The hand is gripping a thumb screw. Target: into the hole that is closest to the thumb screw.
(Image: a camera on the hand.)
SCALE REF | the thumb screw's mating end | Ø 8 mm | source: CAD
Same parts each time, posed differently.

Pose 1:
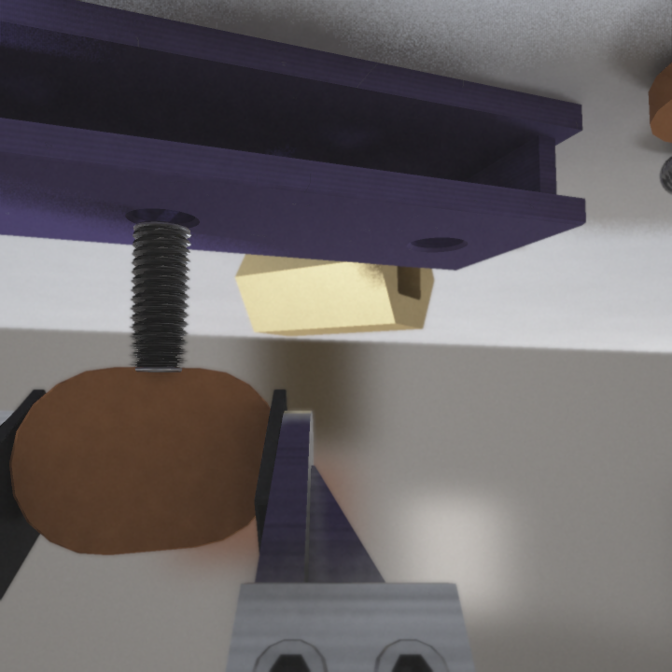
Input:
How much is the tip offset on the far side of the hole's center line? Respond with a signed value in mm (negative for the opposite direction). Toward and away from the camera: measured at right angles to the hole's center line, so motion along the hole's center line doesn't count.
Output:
0
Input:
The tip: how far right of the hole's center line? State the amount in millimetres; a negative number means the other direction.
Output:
0
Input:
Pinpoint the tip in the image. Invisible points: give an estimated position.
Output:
(162, 228)
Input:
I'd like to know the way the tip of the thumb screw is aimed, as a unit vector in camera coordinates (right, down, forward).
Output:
[0.00, -1.00, 0.09]

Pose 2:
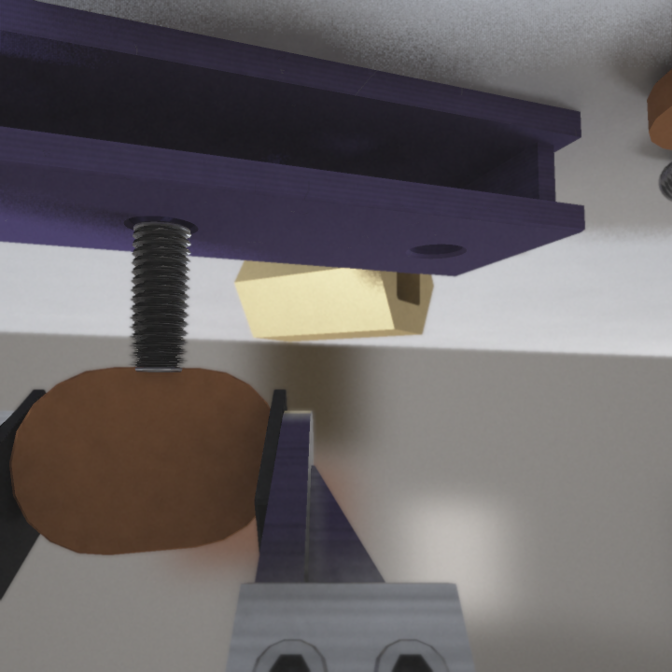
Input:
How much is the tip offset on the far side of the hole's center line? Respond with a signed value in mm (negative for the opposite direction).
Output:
0
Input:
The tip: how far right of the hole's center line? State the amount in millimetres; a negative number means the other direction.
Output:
0
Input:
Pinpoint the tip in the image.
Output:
(162, 228)
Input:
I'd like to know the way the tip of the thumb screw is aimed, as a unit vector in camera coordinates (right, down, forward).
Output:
[0.00, -1.00, 0.09]
